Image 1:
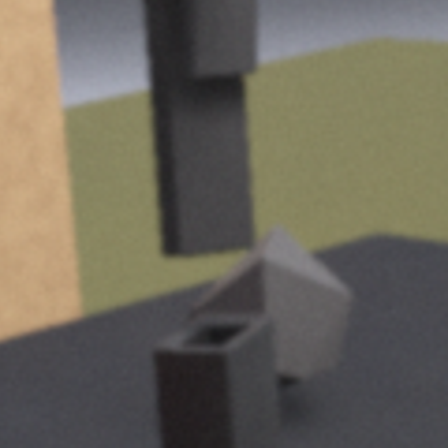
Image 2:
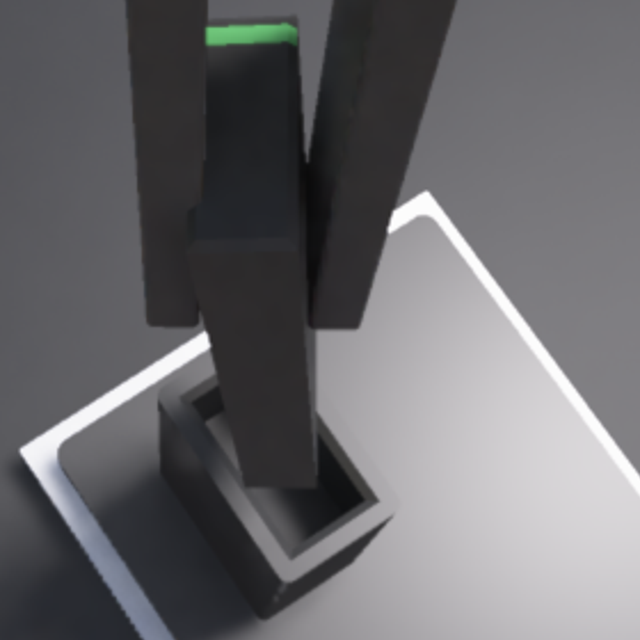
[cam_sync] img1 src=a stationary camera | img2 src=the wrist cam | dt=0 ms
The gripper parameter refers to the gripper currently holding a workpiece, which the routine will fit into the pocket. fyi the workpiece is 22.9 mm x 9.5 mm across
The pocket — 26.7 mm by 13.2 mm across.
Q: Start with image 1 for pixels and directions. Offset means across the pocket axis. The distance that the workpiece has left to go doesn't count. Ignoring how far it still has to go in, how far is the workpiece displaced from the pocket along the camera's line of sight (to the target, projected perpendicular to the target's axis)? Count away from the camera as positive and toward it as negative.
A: +2 mm
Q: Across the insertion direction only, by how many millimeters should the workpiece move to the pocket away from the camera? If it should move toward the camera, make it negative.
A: -2 mm
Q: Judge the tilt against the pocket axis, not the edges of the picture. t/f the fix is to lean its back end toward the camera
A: true
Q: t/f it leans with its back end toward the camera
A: false
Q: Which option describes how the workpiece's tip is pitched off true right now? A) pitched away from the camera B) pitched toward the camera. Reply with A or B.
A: B
